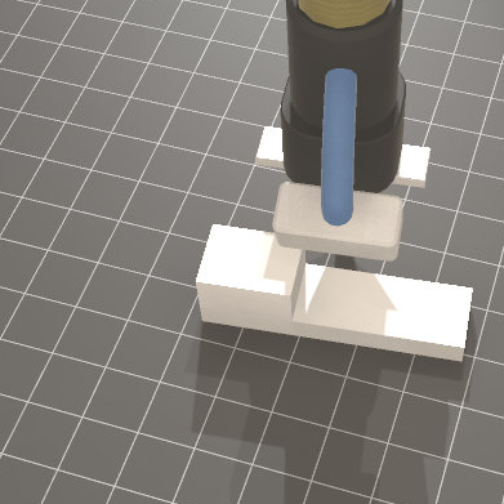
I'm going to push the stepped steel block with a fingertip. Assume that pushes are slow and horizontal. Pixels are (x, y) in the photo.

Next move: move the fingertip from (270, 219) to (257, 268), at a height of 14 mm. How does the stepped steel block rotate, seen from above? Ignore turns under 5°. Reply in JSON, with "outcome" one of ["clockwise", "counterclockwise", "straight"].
{"outcome": "counterclockwise"}
